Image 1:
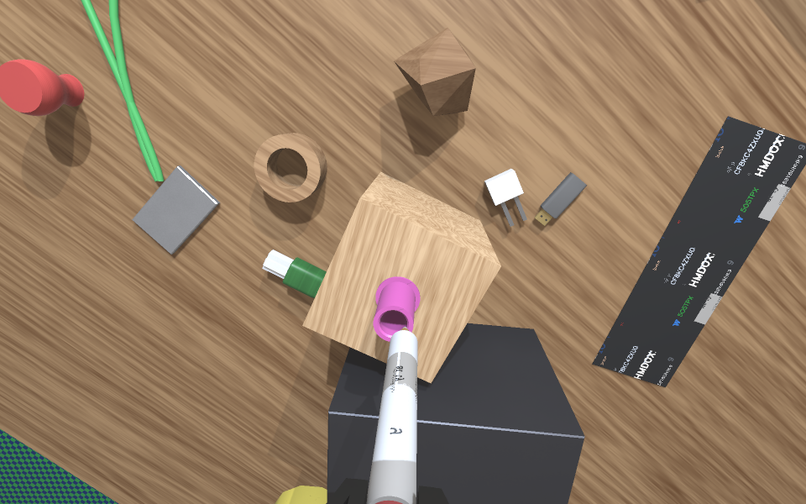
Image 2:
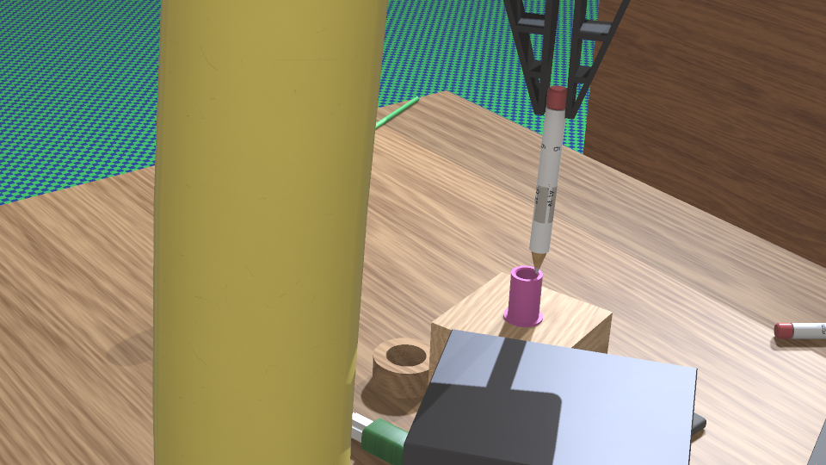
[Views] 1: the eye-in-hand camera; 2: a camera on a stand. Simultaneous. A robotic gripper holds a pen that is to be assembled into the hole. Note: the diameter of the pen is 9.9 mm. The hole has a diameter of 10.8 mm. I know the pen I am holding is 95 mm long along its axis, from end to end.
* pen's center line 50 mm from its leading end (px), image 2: [547, 178]
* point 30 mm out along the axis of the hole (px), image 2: [531, 218]
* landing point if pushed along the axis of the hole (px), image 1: [405, 326]
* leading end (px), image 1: [405, 327]
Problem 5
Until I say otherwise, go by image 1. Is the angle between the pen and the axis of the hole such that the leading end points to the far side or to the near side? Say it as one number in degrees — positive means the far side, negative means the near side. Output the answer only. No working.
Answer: 4
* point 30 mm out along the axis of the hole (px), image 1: [385, 369]
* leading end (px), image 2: [536, 272]
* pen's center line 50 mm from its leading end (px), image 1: [398, 406]
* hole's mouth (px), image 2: [527, 273]
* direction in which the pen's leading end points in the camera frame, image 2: [-0.07, 0.91, 0.40]
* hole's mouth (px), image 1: [393, 324]
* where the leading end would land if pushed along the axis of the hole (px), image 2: [536, 275]
